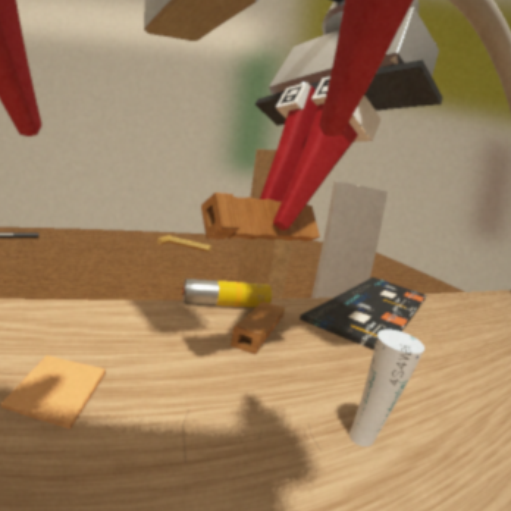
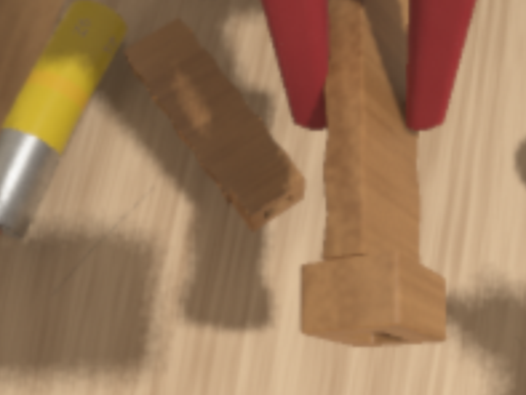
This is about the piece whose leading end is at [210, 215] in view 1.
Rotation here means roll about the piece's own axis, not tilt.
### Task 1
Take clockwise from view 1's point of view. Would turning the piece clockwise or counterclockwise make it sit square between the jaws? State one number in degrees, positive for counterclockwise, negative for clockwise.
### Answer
-27
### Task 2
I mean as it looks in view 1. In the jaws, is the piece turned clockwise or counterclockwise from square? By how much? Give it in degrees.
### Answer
Counterclockwise, 27°
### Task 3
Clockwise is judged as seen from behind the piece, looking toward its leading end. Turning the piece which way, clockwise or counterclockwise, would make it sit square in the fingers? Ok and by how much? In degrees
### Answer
Counterclockwise, 27°
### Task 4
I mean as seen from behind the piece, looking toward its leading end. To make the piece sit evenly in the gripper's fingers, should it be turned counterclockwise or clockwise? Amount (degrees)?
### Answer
Counterclockwise, 27°
